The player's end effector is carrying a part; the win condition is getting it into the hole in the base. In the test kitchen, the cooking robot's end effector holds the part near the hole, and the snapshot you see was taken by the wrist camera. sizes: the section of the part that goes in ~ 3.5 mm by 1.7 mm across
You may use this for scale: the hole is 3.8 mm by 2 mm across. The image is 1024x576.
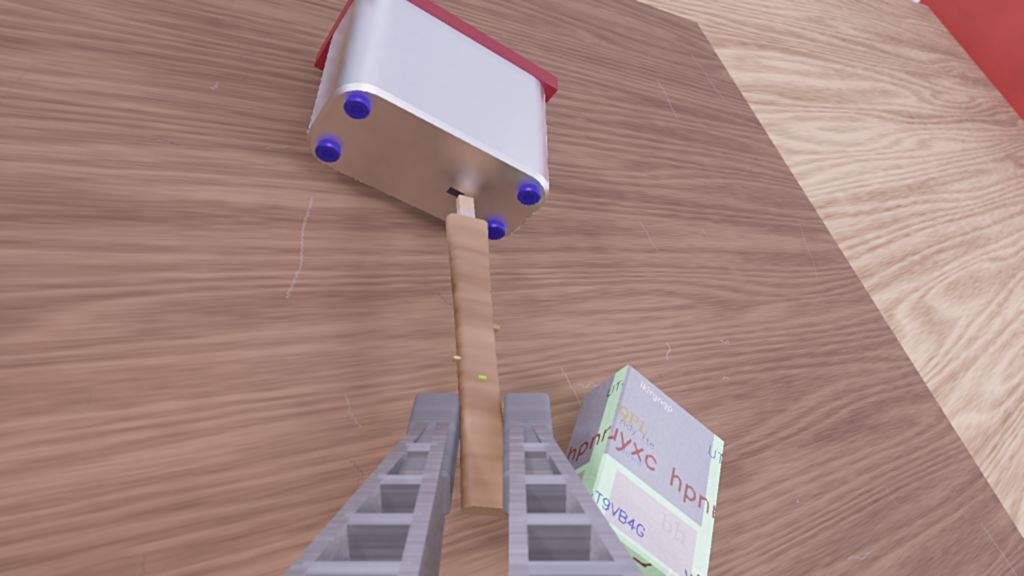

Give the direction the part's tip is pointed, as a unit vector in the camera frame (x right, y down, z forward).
[-0.09, -0.80, 0.59]

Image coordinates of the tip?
(464, 198)

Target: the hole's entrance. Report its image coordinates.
(455, 193)

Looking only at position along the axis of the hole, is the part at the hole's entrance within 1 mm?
Yes

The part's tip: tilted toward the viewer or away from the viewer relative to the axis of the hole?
Toward

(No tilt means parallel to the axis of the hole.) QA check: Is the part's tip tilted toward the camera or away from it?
The tip is tilted 3° toward the camera.

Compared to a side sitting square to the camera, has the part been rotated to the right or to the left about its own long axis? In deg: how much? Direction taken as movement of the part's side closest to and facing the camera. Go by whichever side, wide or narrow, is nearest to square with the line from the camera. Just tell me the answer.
Right, 25°

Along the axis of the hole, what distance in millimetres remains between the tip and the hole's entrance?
0.3 mm

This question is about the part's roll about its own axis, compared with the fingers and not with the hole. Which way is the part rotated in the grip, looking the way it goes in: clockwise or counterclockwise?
clockwise

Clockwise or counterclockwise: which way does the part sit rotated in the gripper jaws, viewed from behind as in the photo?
Clockwise

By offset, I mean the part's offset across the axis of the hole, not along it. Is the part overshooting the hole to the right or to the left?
right

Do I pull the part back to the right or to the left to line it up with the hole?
left

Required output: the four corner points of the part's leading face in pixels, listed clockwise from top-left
(459, 194), (473, 198), (470, 202), (456, 199)

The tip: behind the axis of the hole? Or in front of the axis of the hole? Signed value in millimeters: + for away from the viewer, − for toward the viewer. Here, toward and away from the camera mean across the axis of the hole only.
1.3

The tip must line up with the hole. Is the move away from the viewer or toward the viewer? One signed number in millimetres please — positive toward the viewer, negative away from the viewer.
1.3

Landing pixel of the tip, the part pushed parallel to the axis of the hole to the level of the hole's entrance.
(464, 197)

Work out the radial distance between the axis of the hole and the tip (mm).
2.6 mm
